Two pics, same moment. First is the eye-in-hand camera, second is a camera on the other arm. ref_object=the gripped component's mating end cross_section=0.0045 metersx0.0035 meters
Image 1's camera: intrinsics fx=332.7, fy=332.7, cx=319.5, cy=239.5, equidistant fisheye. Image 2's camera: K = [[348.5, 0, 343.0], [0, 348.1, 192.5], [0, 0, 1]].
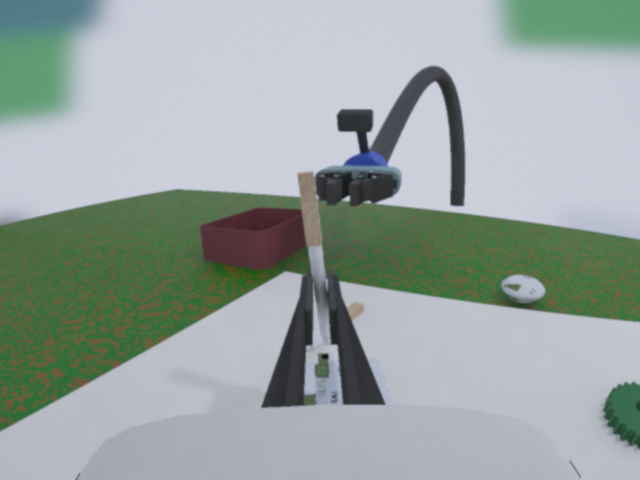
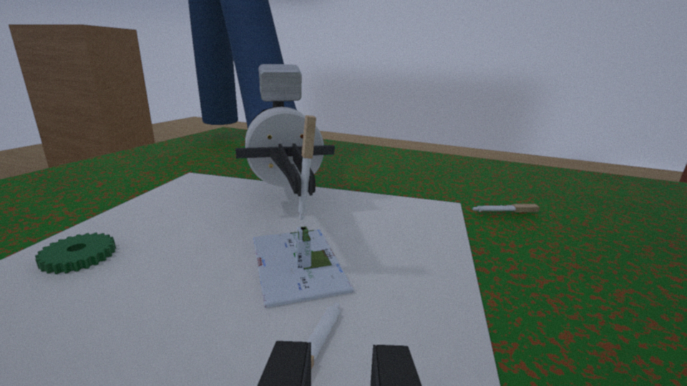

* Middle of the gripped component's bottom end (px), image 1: [327, 344]
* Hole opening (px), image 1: [325, 356]
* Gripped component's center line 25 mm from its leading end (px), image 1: [321, 298]
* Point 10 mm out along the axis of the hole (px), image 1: [325, 340]
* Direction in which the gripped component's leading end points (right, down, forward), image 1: [0.12, 0.96, 0.27]
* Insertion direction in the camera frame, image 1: [0.02, 0.96, 0.27]
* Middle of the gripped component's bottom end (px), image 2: [301, 219]
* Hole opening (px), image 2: [302, 228]
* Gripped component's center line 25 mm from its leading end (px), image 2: [304, 190]
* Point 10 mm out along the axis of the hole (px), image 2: [302, 217]
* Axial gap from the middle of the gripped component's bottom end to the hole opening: 8.1 mm
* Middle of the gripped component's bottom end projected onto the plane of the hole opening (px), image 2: [301, 228]
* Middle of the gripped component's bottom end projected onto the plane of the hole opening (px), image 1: [327, 357]

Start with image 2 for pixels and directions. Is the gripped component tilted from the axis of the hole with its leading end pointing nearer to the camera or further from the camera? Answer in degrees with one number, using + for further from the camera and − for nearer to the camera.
-1

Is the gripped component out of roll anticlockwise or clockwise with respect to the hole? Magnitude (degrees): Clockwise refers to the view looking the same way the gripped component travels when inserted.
Unclear from this view: somewhere between 11° clockwise and 34° anticlockwise. A closer look or another angle would help.

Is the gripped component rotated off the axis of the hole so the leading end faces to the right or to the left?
Left

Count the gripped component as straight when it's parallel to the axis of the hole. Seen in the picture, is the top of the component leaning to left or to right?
right
